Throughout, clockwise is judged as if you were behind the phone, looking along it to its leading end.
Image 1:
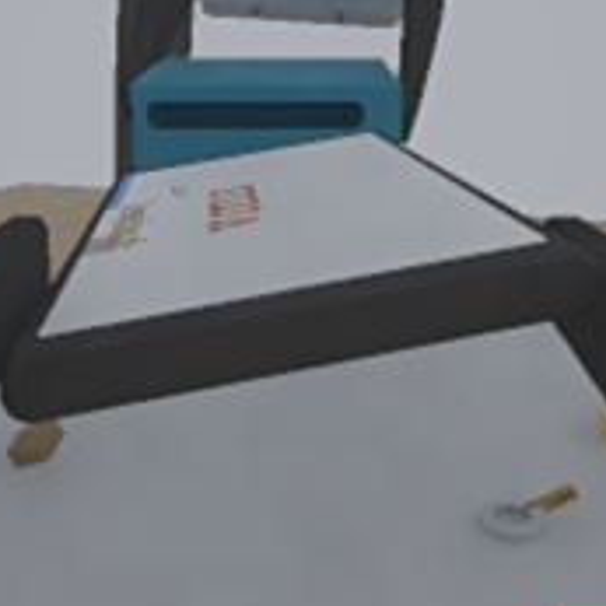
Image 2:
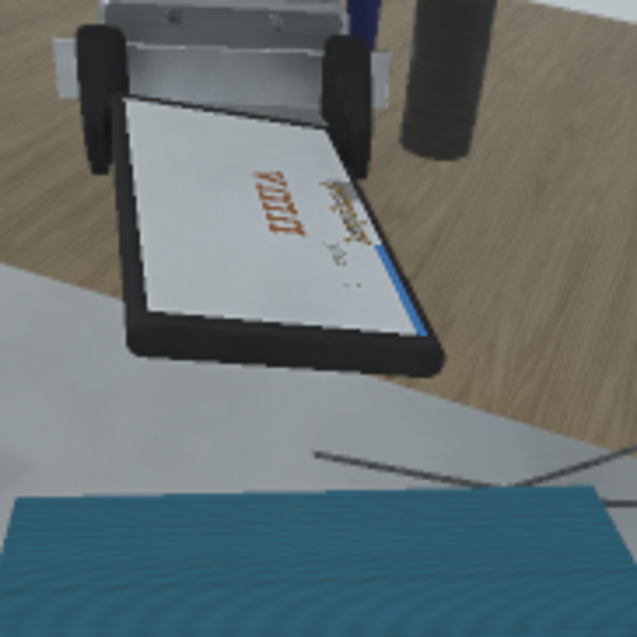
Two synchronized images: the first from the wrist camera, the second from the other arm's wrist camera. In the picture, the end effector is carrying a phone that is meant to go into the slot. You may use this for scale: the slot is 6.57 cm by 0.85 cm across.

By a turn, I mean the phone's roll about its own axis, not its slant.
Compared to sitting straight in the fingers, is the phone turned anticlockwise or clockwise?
Anticlockwise
